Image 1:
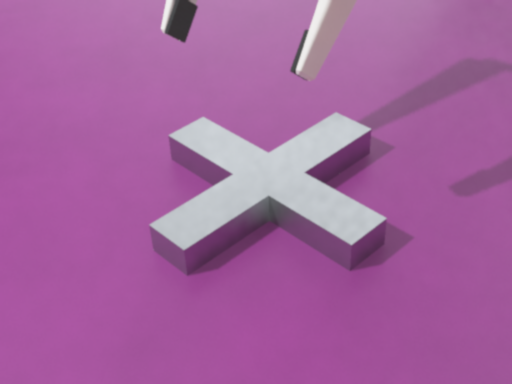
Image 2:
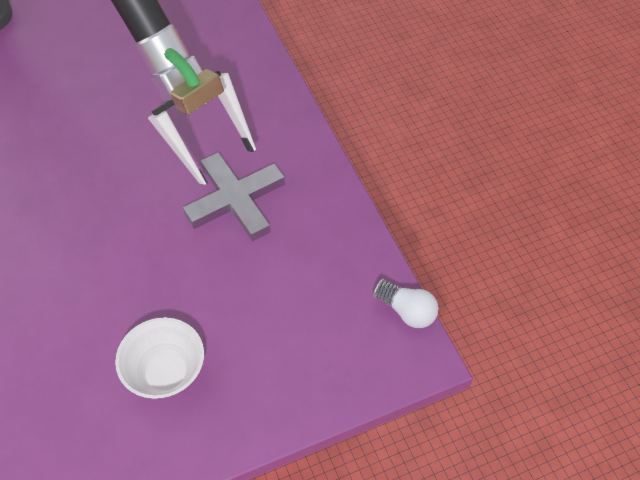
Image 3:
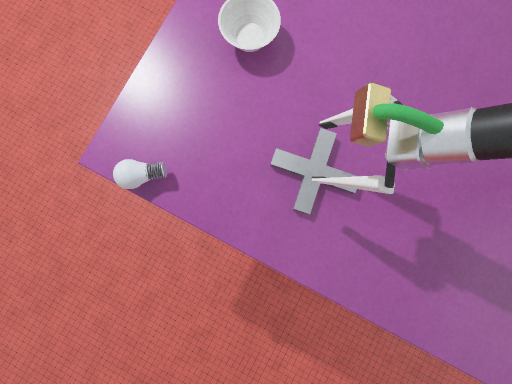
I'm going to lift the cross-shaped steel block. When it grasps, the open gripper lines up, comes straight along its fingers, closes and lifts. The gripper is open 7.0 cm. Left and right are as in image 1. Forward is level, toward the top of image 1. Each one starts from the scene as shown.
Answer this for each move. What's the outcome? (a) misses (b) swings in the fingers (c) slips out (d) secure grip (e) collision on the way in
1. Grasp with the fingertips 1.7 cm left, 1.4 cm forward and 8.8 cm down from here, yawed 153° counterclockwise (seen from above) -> e
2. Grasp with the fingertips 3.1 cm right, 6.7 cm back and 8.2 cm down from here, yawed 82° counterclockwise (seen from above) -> e
